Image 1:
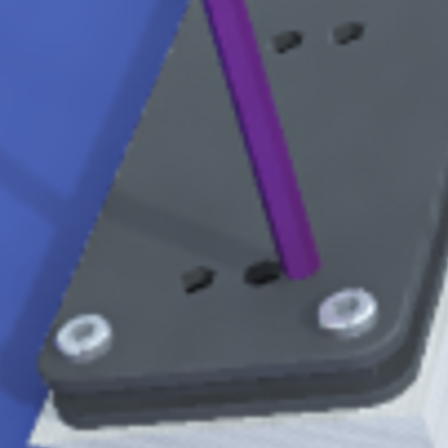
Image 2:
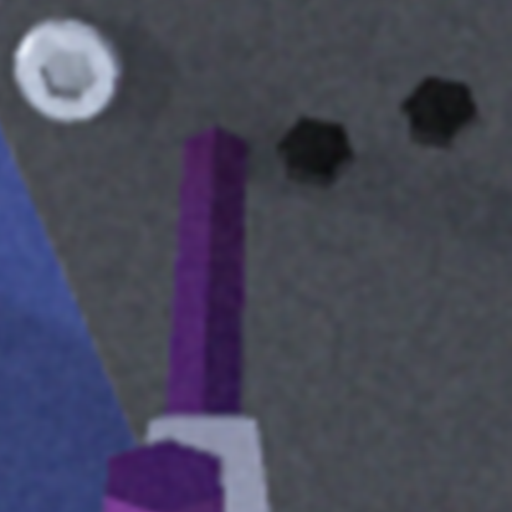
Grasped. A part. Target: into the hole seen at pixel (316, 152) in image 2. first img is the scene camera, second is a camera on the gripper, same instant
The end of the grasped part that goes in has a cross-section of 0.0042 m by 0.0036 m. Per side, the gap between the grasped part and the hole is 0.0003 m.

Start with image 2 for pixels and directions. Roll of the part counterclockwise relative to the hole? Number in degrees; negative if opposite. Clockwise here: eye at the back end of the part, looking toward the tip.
-19

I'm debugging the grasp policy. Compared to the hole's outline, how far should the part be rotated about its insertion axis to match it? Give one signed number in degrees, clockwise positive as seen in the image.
-19°

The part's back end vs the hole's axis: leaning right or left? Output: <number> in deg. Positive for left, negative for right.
-3

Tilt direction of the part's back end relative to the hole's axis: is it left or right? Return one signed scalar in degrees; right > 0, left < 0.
3

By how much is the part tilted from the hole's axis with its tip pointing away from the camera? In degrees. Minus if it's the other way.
-6

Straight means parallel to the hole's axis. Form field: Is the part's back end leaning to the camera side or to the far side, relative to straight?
The back end leans 6° to the far side.
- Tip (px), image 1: x=302, y=271
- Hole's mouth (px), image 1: x=262, y=273
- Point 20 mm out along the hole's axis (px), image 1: x=206, y=117
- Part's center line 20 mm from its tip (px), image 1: x=252, y=100
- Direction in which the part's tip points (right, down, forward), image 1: [0.31, 0.84, 0.46]
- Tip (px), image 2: x=215, y=154
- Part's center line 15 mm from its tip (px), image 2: x=209, y=293
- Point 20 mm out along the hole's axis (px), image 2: x=305, y=304
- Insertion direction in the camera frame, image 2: [0.04, -0.53, 0.85]
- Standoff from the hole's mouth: 1.3 mm
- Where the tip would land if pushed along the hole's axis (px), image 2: x=216, y=145
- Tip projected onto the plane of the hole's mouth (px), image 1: x=306, y=281
